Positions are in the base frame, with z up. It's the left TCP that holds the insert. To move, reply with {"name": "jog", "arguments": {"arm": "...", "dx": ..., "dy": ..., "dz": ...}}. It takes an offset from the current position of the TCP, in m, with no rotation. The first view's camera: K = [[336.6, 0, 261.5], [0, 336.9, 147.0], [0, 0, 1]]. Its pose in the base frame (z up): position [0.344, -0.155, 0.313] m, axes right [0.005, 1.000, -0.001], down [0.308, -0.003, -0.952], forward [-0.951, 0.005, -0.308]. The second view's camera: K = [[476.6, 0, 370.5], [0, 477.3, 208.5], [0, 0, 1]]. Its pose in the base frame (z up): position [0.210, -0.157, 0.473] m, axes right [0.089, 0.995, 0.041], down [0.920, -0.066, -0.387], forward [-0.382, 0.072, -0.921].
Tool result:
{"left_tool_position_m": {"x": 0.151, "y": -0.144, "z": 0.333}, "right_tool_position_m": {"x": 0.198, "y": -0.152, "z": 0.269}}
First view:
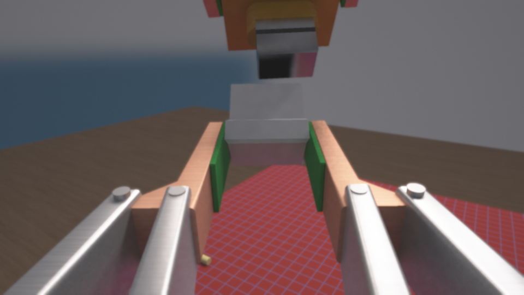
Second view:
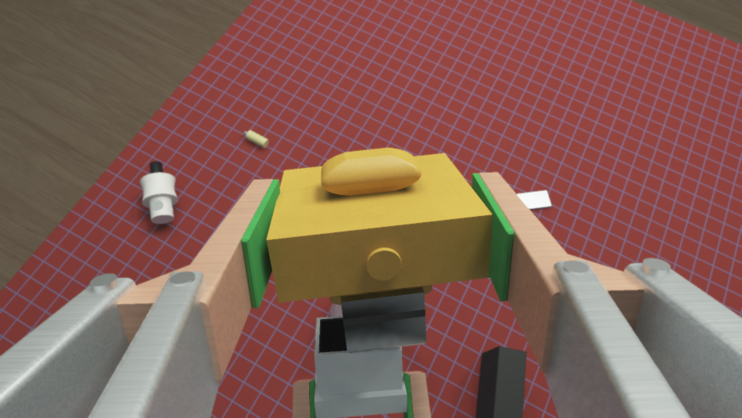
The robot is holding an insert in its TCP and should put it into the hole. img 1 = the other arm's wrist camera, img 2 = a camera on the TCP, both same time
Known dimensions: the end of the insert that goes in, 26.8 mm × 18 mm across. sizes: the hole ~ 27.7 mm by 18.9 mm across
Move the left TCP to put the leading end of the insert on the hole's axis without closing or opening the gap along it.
{"name": "jog", "arguments": {"arm": "left", "dx": -0.009, "dy": -0.009, "dz": -0.008}}
